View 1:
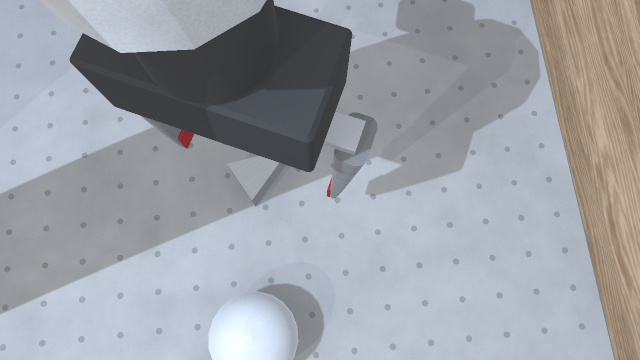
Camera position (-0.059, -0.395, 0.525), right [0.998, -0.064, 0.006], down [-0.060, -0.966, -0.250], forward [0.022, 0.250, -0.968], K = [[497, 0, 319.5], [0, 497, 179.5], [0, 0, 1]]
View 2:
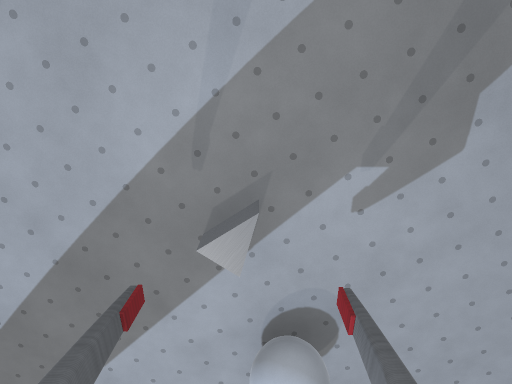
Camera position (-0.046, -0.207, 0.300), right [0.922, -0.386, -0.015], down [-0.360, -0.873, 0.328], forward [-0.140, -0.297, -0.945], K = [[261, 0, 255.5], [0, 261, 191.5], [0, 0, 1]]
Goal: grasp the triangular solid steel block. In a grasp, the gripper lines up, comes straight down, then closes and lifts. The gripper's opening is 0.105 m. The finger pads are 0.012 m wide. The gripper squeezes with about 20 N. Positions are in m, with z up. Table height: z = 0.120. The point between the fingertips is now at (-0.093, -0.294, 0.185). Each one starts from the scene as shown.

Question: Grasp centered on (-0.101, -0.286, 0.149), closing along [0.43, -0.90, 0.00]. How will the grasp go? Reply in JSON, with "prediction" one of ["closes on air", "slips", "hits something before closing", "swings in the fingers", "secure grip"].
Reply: {"prediction": "closes on air"}

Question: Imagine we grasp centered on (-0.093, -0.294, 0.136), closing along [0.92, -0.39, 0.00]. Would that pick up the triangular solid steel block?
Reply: Yes.

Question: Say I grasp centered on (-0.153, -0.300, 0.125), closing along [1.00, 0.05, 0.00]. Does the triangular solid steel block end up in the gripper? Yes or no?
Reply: No

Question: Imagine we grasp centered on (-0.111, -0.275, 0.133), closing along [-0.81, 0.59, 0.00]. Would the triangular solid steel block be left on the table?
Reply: No

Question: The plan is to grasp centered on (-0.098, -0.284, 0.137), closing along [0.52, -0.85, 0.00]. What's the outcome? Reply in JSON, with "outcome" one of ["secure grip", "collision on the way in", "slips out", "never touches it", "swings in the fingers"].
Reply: {"outcome": "secure grip"}

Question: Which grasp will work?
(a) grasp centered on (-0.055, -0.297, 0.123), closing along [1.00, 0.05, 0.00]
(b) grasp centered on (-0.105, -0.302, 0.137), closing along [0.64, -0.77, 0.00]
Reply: (b)
